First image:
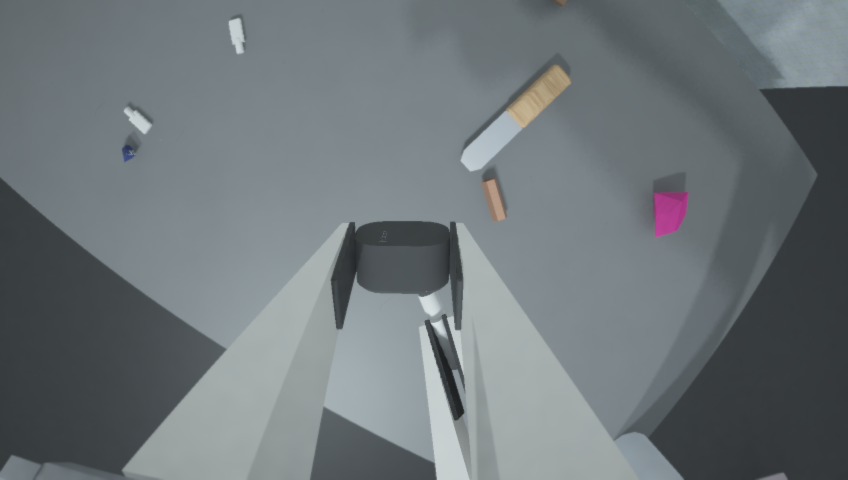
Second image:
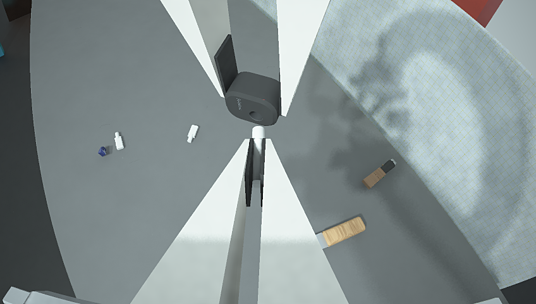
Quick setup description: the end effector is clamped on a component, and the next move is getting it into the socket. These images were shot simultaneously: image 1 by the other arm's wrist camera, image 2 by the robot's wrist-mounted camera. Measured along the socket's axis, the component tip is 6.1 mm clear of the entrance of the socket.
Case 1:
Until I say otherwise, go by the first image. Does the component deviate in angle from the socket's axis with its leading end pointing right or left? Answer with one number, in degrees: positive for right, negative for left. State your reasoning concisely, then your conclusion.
Leading end at (426, 291)
20 mm back along its center line: (446, 339)
If it were straight, that would be at (426, 342)
The difference has a component of 20.3 px right
At about 2.86 px/mm, that's 20.3 / 2.86 = 7.1 mm
Its back end leans asin(7.1 / 20) = 21° that way, so its leading end points left
Answer: -21
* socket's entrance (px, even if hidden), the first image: (414, 276)
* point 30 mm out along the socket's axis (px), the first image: (415, 353)
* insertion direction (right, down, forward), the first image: [0.00, -0.94, -0.35]
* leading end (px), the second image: (258, 129)
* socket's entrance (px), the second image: (255, 116)
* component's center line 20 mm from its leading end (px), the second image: (257, 164)
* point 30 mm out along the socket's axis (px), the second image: (231, 165)
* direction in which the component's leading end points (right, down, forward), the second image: [0.00, -0.88, 0.48]
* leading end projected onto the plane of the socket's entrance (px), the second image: (263, 119)
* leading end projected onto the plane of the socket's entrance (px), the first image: (426, 275)

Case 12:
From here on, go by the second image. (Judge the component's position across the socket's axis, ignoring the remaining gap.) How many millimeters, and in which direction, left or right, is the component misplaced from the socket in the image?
4.2 mm, right

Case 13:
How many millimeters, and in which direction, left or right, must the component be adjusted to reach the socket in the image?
4.2 mm, left
